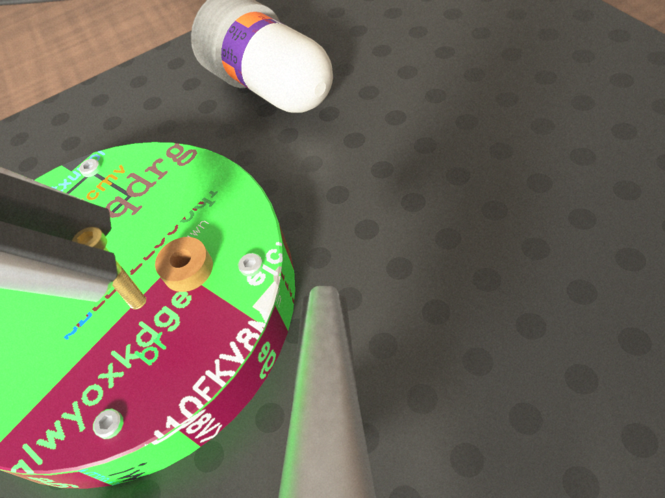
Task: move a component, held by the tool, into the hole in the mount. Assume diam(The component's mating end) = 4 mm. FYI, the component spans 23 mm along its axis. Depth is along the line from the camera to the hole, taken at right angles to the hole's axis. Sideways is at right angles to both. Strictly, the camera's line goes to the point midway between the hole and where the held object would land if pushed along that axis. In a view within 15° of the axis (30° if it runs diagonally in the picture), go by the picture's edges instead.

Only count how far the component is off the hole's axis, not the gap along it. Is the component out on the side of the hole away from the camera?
No
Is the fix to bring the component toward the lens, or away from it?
Away from the lens, 6.7 mm.
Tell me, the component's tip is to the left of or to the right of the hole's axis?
Left
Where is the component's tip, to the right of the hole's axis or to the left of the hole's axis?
Left
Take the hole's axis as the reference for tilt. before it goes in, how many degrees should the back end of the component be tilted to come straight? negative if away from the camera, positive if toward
+5.9°
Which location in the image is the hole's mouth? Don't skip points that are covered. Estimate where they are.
[180, 258]
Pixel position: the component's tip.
[138, 302]
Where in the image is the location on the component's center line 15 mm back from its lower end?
[105, 261]
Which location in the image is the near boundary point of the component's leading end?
[141, 307]
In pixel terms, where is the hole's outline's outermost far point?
[174, 252]
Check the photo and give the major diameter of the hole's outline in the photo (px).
23
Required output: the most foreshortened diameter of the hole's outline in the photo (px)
17
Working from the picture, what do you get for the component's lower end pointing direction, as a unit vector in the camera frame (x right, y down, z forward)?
[0.19, 0.63, 0.75]
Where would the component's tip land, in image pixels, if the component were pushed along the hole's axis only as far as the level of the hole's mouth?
[146, 310]
